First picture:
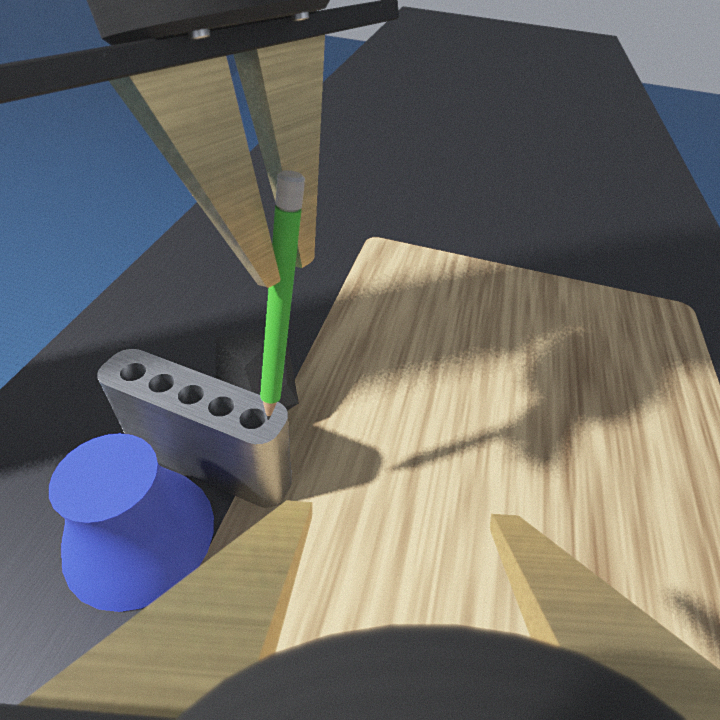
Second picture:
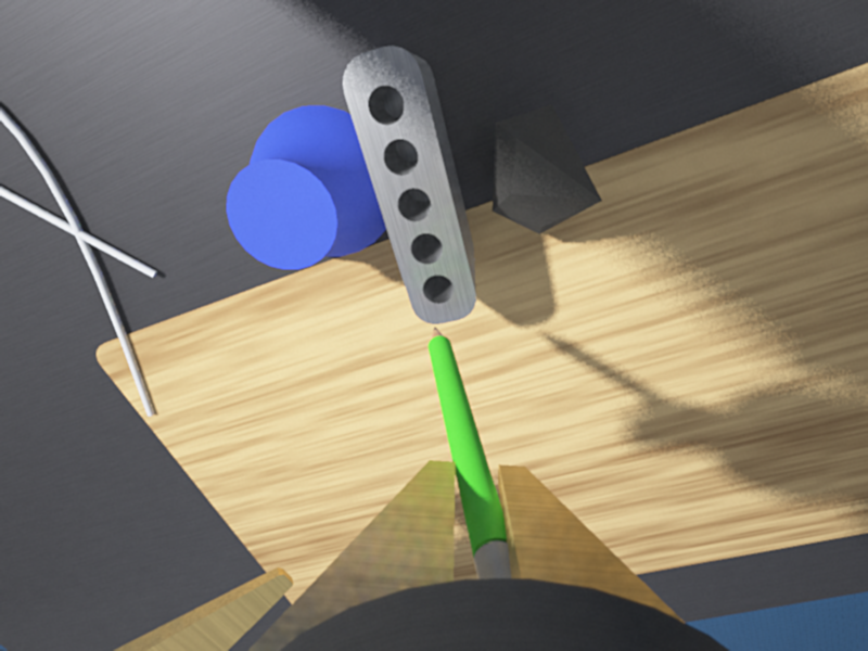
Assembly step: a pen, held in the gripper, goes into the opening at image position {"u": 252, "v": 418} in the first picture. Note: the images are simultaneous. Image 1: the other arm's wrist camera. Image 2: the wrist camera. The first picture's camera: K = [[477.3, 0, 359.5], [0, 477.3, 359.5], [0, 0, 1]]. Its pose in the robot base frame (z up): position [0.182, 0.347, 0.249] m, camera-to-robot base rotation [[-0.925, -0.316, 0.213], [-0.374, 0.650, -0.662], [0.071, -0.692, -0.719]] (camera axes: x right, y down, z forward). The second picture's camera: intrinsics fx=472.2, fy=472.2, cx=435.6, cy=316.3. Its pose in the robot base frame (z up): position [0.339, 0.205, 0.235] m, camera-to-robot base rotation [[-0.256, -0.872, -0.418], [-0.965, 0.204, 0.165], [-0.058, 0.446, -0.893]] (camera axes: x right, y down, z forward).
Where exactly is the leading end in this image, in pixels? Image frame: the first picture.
(268, 419)
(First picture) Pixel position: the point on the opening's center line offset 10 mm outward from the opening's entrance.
(250, 405)
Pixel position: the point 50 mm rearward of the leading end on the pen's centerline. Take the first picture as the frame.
(276, 329)
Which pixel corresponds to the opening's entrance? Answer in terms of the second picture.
(438, 289)
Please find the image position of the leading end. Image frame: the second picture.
(435, 327)
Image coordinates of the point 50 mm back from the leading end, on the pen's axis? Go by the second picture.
(455, 406)
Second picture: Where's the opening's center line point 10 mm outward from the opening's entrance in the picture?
(436, 299)
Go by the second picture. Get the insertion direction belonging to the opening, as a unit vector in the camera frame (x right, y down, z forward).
[0.06, -0.45, 0.89]
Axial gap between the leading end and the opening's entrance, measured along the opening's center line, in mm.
10 mm
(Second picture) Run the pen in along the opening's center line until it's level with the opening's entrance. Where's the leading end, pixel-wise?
(436, 316)
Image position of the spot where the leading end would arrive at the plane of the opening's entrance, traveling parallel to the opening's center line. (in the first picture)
(269, 432)
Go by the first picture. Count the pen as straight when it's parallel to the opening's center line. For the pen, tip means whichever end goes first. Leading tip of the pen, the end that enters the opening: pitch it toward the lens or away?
Away
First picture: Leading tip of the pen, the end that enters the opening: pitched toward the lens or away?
Toward the lens
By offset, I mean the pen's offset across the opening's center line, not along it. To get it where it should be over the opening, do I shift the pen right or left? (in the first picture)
left
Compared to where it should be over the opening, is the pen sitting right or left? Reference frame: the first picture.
right
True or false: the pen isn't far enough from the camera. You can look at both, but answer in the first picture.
True
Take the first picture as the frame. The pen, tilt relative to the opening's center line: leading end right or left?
left
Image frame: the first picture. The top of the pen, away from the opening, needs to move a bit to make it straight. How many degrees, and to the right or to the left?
8.3° to the left
